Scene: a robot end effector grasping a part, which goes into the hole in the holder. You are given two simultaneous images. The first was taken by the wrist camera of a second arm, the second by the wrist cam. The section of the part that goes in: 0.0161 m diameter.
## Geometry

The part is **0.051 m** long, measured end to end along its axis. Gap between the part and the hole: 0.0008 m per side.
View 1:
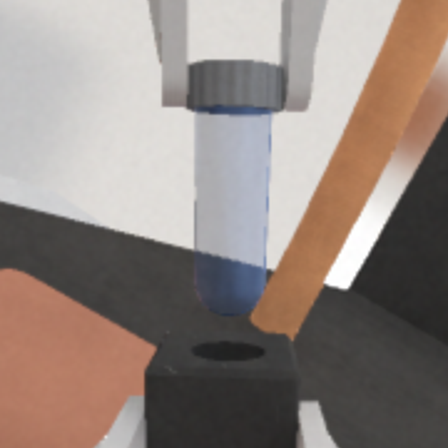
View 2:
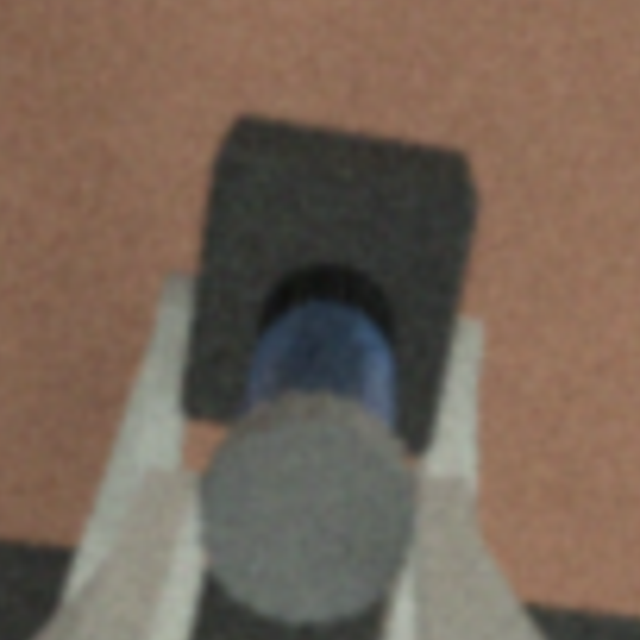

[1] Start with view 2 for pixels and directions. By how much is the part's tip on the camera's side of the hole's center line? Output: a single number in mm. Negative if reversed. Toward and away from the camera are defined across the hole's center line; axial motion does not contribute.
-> -0.3
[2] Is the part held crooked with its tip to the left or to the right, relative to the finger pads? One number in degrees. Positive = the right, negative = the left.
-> 0
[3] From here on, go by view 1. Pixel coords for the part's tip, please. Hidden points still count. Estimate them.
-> (228, 315)
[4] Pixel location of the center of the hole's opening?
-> (227, 350)
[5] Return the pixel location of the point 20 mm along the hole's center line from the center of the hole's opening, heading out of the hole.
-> (229, 264)
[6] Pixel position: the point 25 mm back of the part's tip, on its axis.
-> (231, 202)
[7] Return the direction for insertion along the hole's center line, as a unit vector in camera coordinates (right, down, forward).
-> [-0.02, 0.95, 0.30]
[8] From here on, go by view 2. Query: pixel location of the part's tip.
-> (324, 352)
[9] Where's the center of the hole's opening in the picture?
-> (327, 329)
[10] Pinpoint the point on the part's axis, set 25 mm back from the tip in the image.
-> (317, 423)
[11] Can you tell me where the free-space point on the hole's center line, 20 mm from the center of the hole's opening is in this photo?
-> (321, 379)
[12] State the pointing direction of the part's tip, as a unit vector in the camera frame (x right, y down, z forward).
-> [0.02, -0.32, 0.95]
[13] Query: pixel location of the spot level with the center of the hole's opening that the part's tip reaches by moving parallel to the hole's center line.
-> (327, 332)
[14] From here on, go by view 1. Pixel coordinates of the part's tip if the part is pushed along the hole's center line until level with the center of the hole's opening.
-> (227, 351)
